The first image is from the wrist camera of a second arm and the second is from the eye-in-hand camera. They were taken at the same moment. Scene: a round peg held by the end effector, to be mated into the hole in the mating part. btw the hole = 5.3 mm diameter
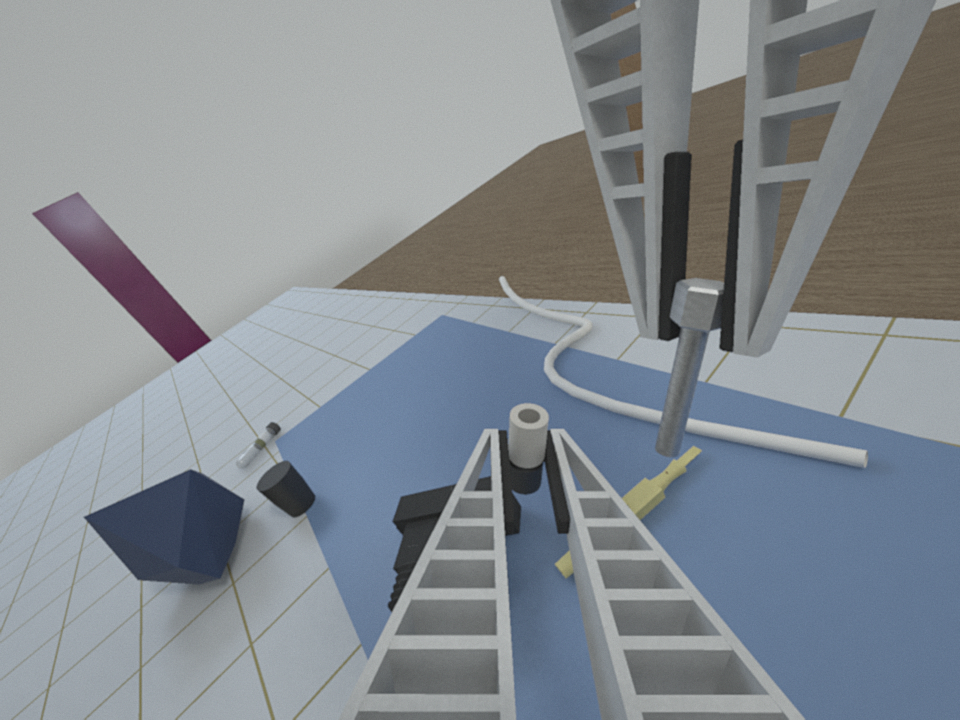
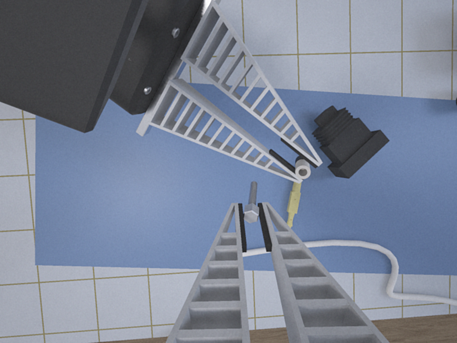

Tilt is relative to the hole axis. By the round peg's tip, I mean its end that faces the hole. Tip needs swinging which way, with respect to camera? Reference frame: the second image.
Away from the camera.

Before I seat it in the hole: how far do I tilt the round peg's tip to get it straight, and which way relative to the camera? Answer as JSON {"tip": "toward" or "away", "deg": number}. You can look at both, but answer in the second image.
{"tip": "away", "deg": 6}

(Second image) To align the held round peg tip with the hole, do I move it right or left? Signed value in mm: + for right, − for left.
28

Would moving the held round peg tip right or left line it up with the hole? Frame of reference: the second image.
right

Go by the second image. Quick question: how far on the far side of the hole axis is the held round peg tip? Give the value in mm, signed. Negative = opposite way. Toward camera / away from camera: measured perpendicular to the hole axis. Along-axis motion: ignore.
11

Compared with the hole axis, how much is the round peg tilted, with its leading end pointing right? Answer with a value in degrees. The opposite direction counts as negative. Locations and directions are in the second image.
-7

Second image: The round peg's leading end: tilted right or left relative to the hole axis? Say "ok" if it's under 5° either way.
left
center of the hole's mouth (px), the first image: (529, 415)
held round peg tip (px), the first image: (666, 450)
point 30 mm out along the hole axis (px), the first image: (538, 300)
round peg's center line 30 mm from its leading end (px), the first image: (702, 299)
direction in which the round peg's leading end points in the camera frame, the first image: [-0.02, 0.91, 0.42]
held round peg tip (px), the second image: (254, 184)
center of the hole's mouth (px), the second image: (302, 172)
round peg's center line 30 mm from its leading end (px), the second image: (251, 214)
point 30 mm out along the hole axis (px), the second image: (305, 193)
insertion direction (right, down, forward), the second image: [0.27, -0.35, 0.89]
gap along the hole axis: 7 mm
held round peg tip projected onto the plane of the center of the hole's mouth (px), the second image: (255, 179)
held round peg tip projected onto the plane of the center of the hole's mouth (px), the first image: (658, 475)
